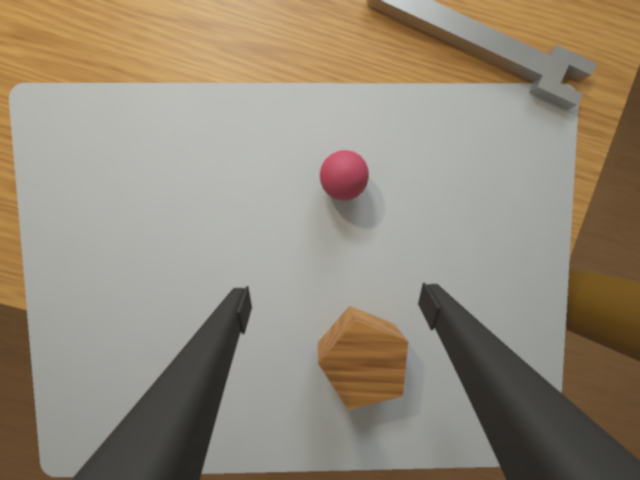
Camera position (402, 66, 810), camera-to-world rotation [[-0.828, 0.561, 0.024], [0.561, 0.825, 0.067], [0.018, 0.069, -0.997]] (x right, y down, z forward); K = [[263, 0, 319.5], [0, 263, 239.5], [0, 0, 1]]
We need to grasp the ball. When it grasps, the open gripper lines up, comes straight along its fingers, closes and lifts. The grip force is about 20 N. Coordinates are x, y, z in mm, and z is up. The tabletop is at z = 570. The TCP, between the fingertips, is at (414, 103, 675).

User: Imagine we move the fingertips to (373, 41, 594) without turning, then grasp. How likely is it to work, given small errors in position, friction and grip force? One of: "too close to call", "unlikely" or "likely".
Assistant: likely

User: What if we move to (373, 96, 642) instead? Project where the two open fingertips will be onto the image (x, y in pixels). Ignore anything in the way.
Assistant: (309, 236) and (446, 234)

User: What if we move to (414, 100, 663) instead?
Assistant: (253, 285) and (407, 282)
